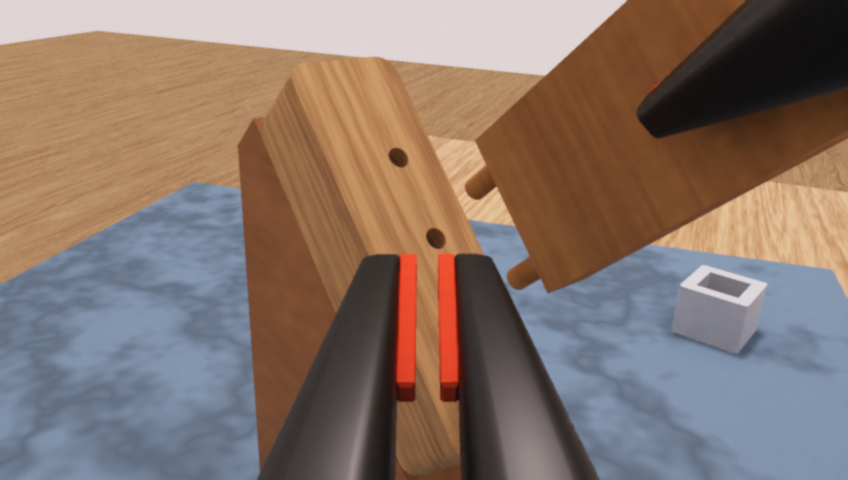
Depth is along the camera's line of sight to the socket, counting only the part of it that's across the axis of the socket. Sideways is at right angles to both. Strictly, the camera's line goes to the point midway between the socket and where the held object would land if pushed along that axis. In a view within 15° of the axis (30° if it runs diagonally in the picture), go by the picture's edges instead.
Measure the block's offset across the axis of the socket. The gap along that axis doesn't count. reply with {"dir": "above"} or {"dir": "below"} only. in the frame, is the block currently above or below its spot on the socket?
{"dir": "below"}

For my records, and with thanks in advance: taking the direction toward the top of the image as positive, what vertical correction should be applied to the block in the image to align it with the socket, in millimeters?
+14.6 mm

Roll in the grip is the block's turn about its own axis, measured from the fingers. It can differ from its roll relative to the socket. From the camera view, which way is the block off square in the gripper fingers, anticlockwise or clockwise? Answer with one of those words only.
clockwise
